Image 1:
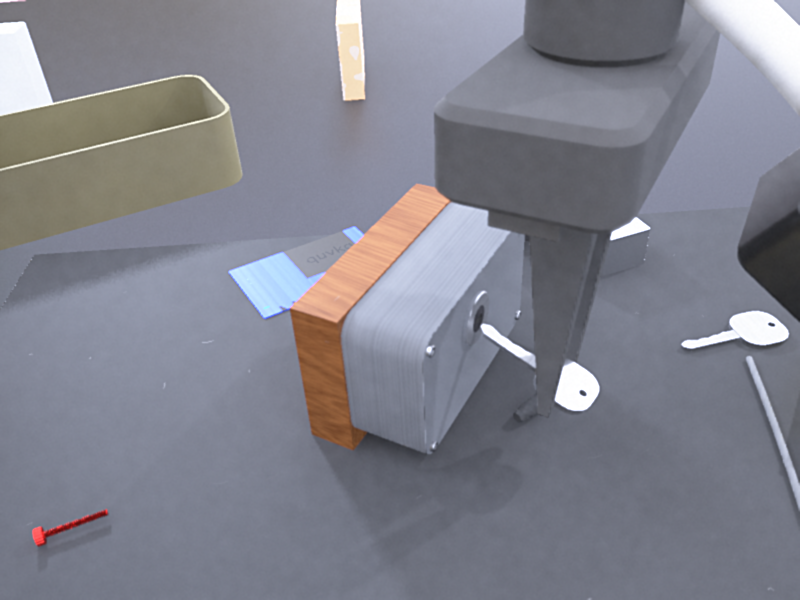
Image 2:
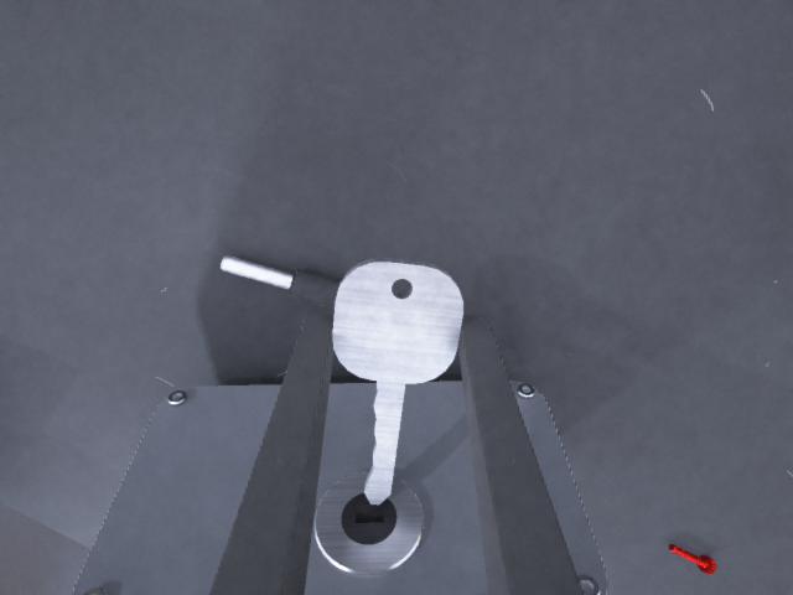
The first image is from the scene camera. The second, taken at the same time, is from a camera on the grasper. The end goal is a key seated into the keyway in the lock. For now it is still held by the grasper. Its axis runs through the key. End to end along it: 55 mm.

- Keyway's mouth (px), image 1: [478, 318]
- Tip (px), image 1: [481, 326]
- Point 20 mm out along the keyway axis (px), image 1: [523, 331]
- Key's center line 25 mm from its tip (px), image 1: [530, 360]
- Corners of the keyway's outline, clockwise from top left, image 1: [481, 312], [481, 316], [475, 325], [475, 320]
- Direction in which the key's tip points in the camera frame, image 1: [-0.79, -0.55, 0.28]
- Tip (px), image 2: [375, 501]
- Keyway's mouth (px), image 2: [369, 517]
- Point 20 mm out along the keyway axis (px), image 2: [365, 461]
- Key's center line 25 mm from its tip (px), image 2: [387, 401]
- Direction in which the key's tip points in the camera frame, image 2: [-0.12, 0.94, 0.31]
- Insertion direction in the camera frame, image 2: [0.00, 0.80, 0.60]
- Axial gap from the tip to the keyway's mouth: 2 mm
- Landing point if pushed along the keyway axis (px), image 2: [375, 505]
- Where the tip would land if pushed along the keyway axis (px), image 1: [477, 325]
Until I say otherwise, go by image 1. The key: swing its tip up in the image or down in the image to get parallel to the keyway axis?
Down
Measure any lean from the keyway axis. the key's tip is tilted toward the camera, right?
yes
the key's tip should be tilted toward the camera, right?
no
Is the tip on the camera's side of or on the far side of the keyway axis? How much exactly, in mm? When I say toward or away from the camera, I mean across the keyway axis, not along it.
1 mm to the far side
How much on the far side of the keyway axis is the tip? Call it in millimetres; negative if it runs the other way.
1
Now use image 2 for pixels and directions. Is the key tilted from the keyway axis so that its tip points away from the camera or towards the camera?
Towards
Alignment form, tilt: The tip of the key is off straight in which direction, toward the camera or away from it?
The tip is off straight by 18° toward the camera.
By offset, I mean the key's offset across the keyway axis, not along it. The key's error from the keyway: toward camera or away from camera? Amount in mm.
Away from camera, 3 mm.
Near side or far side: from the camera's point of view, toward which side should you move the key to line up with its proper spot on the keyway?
Near side
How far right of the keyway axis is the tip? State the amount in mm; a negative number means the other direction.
1
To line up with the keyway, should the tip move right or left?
Left
